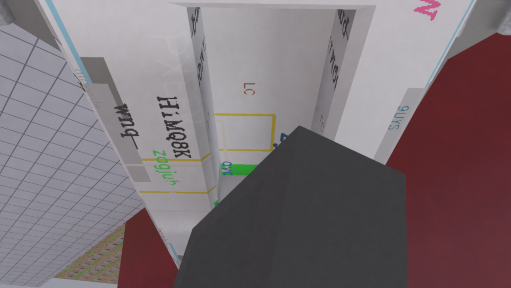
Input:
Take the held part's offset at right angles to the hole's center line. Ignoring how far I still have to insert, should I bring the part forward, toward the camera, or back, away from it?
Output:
I should bring it forward.
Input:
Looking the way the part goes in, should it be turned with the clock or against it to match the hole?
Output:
Against it
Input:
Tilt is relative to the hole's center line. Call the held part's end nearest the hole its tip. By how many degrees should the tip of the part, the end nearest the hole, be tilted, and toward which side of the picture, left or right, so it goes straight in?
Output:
12° to the left
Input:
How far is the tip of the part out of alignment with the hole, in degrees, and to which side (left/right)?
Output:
12 degrees, right
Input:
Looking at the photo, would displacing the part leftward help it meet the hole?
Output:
Yes
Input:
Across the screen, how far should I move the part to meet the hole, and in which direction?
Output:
0.7 mm to the left
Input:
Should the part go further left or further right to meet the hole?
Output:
left
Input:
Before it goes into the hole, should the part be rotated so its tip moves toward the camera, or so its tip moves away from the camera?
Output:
It should be rotated so its tip moves away from the camera.
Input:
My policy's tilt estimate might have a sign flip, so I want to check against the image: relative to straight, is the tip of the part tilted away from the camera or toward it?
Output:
The tip is tilted toward the camera.
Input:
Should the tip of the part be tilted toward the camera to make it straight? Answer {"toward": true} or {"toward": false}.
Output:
{"toward": false}
